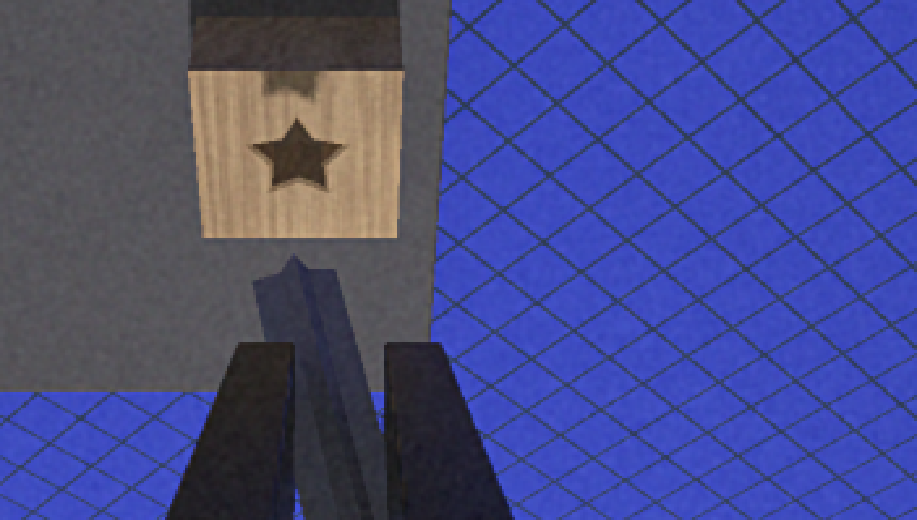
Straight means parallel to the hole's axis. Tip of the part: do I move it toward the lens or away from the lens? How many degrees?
Away from the lens, 3°
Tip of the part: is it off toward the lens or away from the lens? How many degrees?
Toward the lens, 3°
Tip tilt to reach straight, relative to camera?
3° away from the camera.
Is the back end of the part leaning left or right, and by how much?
Right, 12°
